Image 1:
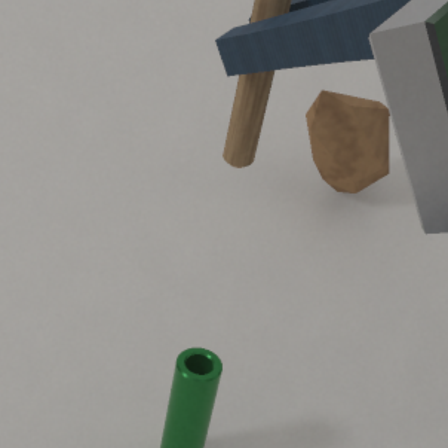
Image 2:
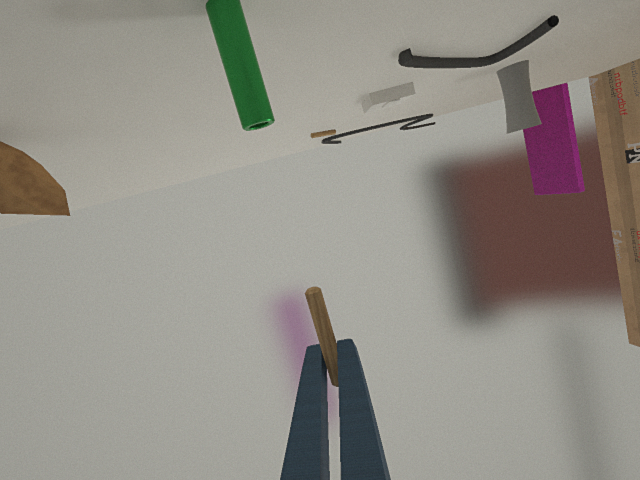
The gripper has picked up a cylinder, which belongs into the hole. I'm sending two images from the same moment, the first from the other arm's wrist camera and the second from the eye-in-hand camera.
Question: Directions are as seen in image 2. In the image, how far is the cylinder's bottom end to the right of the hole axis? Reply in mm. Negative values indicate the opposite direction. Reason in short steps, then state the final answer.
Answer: Leading end at (312, 288), hole at (259, 125)
Gap along the axis ≈ 51.5 mm
Pushed straight in, it lands at (263, 124)
Its miss has a component of 4.5 px to the right
Scale that way ≈ 3.43 px/mm
Offset = 4.5 / 3.43 = 1.3 mm
Answer: 1.3
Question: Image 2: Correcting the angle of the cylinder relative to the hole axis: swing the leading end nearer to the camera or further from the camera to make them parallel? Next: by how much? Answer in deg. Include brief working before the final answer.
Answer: Leading end at (312, 288)
30 mm back along its center line: (337, 373)
If it were straight, that would be at (337, 373)
The difference has a component of 0.5 px nearer to the camera
At about 1.62 px/mm, that's 0.5 / 1.62 = 0.3 mm
Its rear end leans asin(0.3 / 30) = 1° that way, so its leading end points further from the camera
Answer: Nearer, 1°
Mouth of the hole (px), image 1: (199, 363)
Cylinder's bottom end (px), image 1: (237, 161)
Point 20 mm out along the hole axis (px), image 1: (214, 293)
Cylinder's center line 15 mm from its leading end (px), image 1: (254, 84)
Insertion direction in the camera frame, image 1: [-0.05, 0.69, 0.72]
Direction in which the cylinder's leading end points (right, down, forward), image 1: [-0.06, 0.69, 0.72]
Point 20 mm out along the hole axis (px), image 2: (279, 192)
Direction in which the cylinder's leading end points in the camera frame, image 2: [-0.27, -0.95, -0.14]
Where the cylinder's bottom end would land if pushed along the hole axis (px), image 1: (195, 366)
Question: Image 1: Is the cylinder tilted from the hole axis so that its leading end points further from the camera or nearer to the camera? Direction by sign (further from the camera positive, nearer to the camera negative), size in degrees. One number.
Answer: 0
